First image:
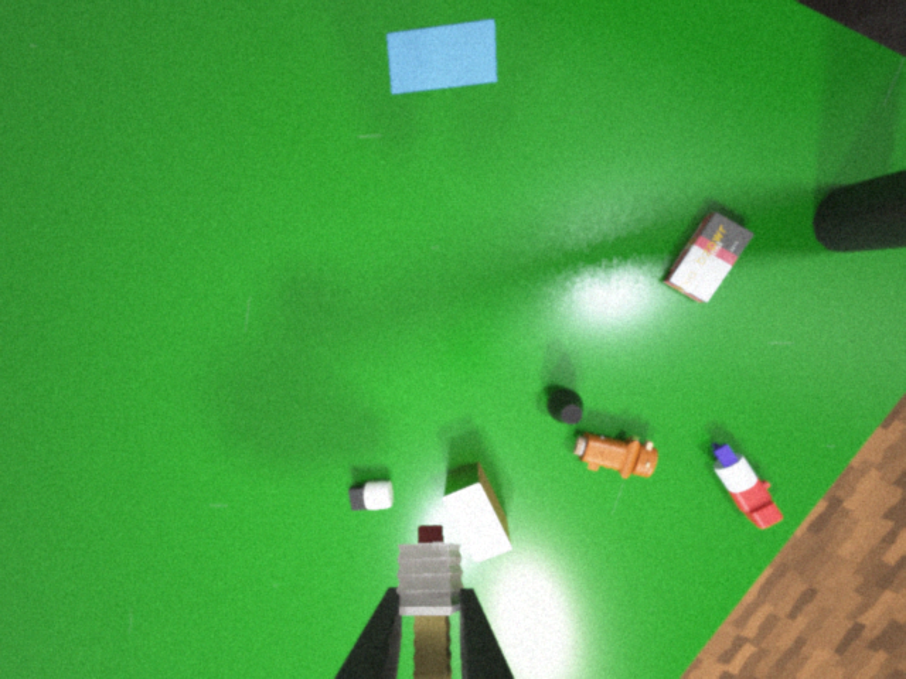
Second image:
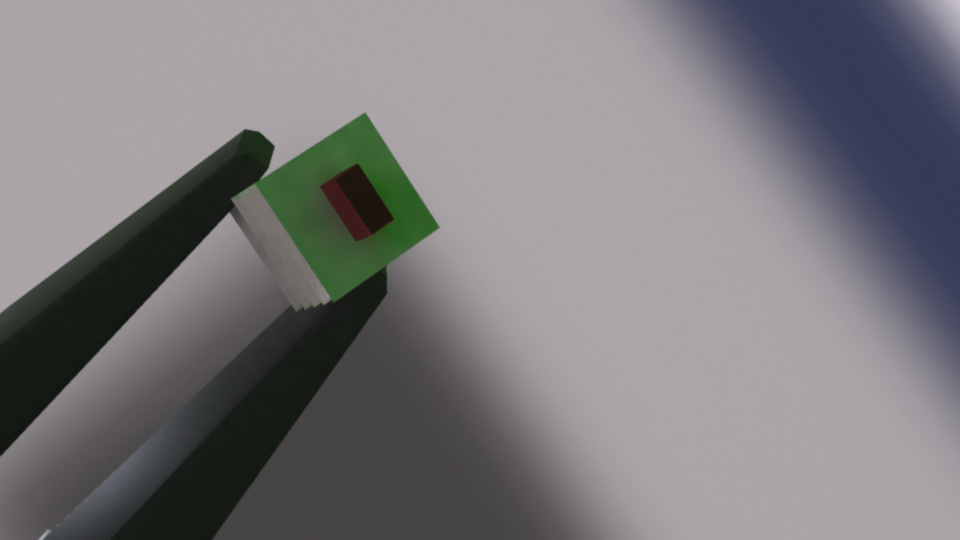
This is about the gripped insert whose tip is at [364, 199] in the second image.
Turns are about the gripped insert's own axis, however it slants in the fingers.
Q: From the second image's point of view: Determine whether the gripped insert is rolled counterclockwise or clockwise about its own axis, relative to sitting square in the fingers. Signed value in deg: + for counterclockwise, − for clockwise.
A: -16

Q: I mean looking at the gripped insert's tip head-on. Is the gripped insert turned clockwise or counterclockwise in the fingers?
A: clockwise
